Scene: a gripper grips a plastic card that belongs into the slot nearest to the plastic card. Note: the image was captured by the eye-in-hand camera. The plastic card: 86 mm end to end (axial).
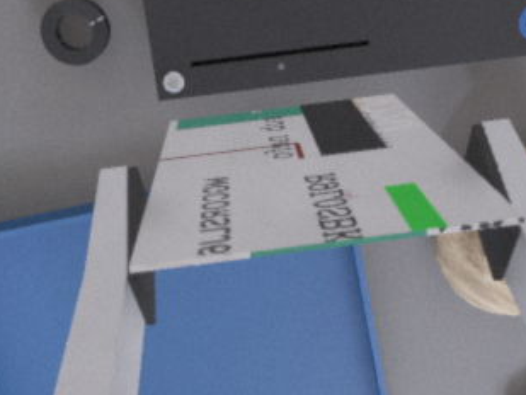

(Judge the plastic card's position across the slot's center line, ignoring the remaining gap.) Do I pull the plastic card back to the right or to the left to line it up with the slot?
right
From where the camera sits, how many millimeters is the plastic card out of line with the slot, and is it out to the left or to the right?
3.0 mm, to the left
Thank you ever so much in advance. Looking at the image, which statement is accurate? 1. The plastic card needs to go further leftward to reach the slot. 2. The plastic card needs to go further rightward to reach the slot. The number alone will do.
2
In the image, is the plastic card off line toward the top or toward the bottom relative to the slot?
Toward the bottom
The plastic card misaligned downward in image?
Yes
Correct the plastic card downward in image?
No
